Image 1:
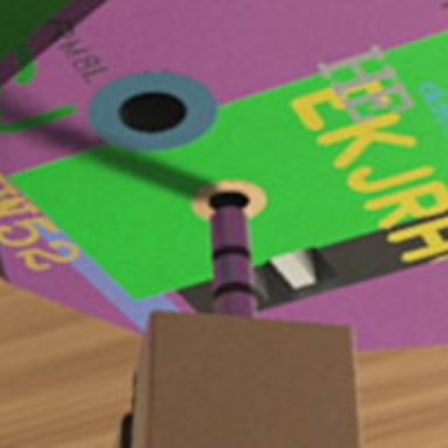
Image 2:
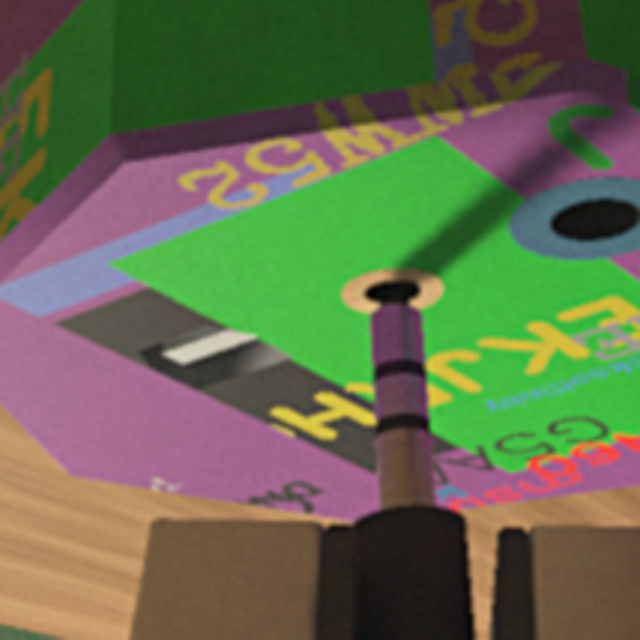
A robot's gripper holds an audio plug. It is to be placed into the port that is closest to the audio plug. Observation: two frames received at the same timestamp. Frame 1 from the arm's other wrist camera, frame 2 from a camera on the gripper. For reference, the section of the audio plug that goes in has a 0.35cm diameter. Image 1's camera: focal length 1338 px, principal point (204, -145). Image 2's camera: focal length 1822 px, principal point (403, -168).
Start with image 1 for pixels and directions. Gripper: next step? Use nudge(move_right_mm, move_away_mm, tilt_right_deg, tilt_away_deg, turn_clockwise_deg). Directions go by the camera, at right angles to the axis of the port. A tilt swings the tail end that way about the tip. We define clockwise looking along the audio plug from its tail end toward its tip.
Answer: nudge(0.1, 0.1, 0, 0, 0)
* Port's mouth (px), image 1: (228, 201)
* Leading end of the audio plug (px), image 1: (228, 213)
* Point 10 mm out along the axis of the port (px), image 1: (236, 303)
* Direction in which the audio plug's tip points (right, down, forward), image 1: [-0.05, -0.68, 0.73]
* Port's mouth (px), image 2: (392, 291)
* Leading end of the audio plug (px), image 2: (395, 309)
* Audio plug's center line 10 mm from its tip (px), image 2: (404, 459)
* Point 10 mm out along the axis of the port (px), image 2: (402, 440)
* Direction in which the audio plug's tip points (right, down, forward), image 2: [-0.06, -0.77, 0.63]
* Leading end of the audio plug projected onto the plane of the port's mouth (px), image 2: (394, 290)
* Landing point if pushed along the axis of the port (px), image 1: (227, 200)
